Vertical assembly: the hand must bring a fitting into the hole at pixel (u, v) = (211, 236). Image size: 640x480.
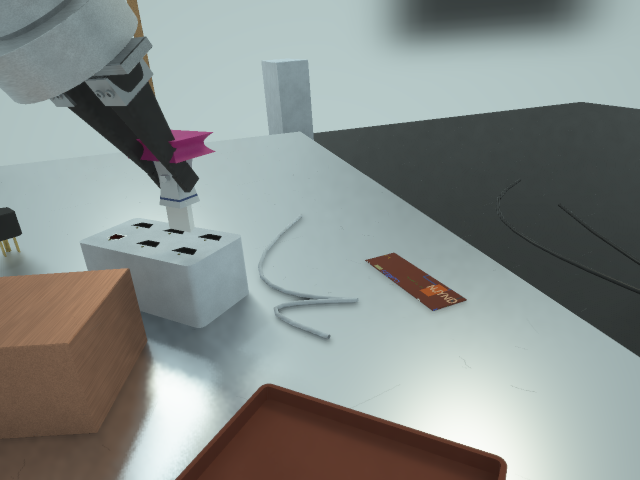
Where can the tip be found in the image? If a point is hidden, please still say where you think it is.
(184, 228)
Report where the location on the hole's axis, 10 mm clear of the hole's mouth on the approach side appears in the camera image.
(209, 224)
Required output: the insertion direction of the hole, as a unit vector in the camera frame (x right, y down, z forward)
[0.07, 0.92, 0.39]
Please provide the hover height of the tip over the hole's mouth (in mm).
14.9 mm
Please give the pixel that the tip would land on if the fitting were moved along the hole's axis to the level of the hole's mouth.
(187, 248)
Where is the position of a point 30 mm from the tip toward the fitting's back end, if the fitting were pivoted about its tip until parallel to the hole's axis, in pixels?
(176, 187)
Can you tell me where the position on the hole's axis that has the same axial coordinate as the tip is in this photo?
(208, 218)
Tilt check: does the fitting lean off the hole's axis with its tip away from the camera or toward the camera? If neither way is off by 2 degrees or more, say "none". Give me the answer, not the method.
none
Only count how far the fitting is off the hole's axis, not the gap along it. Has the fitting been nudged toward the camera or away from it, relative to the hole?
Toward it
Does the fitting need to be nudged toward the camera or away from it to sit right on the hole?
Away from it
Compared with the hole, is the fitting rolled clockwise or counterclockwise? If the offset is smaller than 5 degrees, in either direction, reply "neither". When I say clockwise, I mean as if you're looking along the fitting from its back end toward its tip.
neither
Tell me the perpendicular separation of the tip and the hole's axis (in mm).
23.2 mm
